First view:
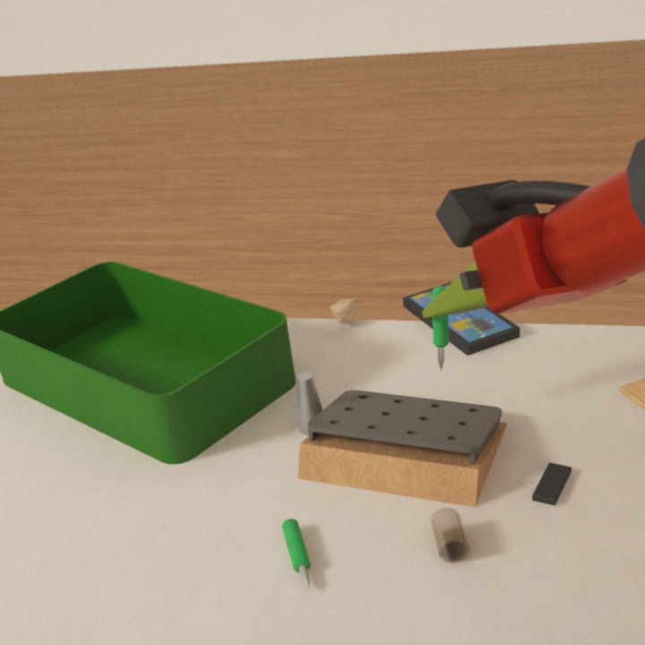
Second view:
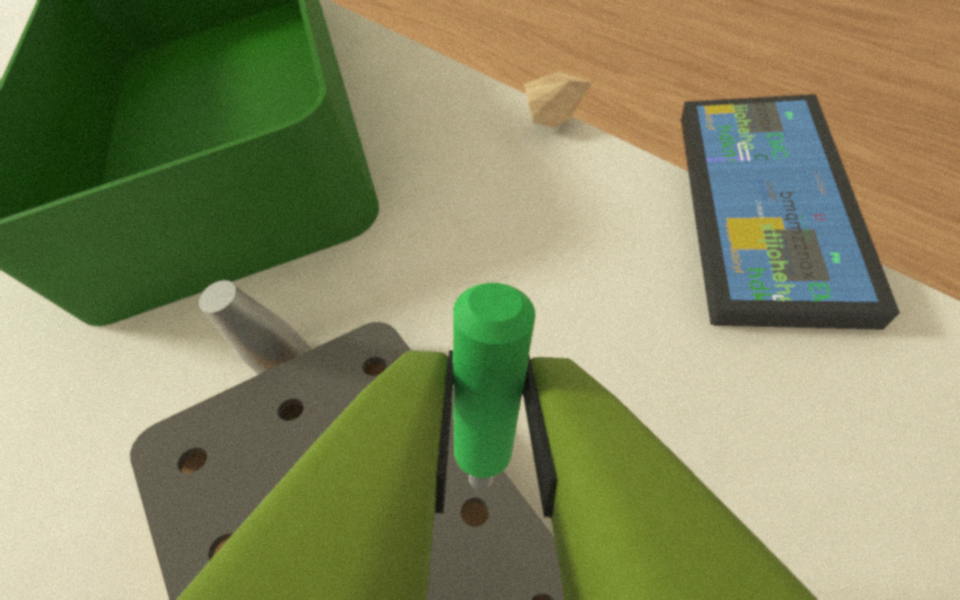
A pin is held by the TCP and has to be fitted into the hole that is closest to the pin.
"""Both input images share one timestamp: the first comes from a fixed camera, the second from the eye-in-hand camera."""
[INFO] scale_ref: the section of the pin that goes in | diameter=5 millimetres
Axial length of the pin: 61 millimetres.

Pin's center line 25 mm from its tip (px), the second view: (484, 437)
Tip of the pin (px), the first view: (441, 370)
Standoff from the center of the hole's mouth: 28.8 mm
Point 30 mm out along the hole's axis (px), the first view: (436, 366)

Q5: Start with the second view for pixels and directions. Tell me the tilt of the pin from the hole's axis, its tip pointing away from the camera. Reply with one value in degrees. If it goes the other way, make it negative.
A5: -1.2

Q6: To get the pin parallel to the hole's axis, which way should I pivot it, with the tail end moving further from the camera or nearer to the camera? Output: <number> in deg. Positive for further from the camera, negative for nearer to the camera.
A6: -1.2

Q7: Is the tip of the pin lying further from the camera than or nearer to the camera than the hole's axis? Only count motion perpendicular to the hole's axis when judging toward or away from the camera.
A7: Nearer

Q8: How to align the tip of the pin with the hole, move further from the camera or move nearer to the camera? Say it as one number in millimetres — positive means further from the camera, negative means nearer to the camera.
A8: 5.9
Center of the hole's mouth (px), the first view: (435, 405)
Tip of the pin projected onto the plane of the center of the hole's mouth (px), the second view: (474, 535)
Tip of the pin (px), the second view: (479, 493)
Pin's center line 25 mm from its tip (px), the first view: (440, 337)
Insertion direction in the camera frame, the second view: [-0.05, 0.67, 0.74]
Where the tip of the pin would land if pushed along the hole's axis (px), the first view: (440, 408)
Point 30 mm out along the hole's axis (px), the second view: (480, 464)

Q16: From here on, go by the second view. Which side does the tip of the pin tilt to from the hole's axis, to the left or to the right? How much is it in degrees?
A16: 1.1° right

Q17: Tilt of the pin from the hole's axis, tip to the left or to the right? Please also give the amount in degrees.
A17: 1.1° right
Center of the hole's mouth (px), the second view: (474, 511)

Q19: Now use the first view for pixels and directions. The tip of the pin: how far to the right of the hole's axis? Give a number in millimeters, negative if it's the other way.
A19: 3.6

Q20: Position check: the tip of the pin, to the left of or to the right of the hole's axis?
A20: Right
